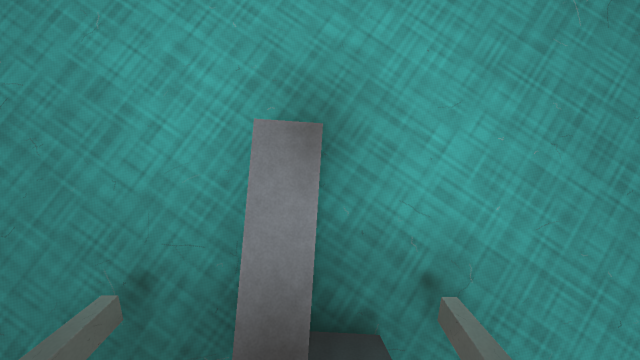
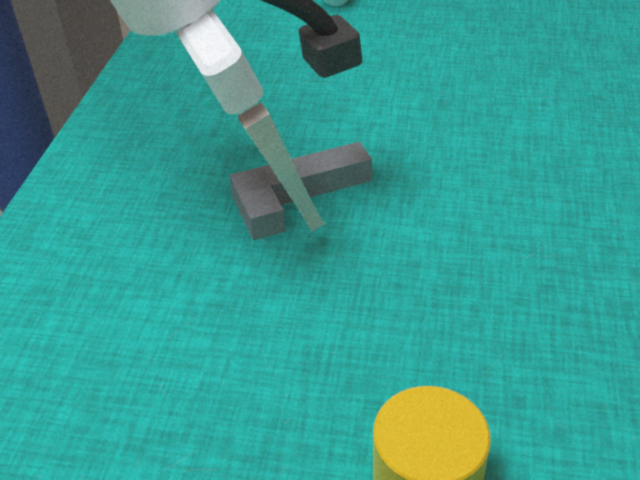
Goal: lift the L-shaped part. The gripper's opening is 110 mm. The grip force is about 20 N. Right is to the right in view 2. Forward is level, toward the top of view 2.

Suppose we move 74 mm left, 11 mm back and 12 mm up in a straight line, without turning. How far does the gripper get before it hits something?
All the way
